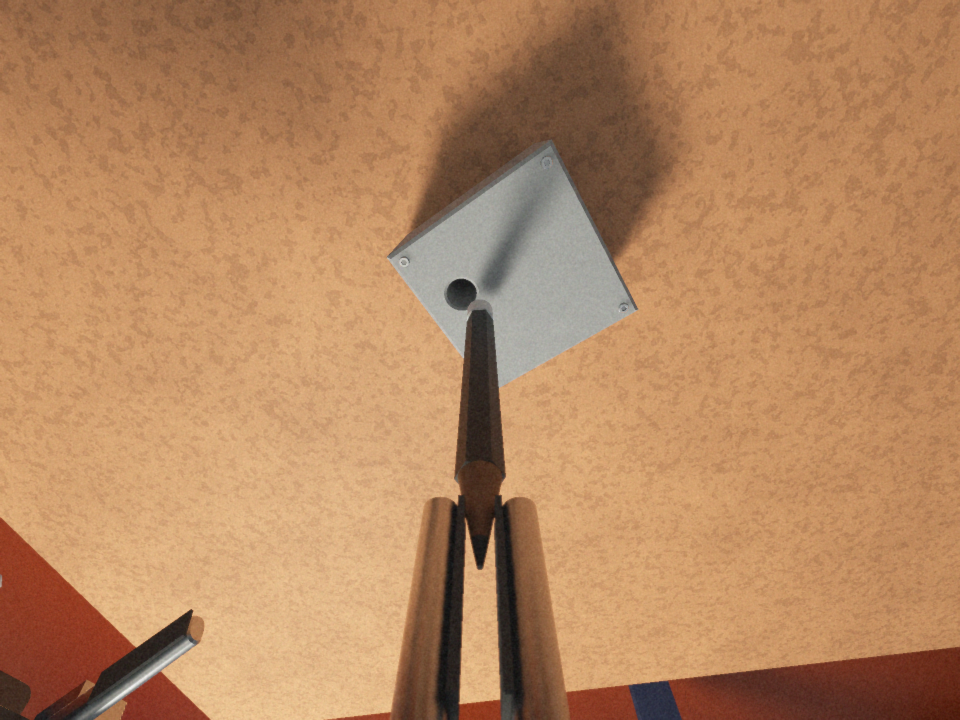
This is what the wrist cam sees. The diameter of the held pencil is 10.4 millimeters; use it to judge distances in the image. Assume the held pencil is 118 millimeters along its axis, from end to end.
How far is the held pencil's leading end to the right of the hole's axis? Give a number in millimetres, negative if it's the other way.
8.2
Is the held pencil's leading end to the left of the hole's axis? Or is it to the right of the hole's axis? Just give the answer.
right
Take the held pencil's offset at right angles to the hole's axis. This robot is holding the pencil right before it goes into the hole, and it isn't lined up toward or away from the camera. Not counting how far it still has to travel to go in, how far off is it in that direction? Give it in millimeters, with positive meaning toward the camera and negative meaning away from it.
-4.1 mm
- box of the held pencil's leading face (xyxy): [469, 300, 490, 320]
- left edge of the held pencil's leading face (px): [469, 309]
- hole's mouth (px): [461, 294]
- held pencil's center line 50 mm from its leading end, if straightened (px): [480, 366]
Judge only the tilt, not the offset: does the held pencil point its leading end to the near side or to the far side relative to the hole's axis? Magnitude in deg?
0.0°
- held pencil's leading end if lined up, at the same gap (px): [460, 299]
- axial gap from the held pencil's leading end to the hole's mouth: 7.7 mm
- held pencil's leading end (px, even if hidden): [480, 310]
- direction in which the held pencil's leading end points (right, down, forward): [0.00, -0.45, 0.89]
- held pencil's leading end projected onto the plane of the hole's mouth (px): [480, 304]
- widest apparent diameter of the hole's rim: 30 px
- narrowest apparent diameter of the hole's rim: 29 px
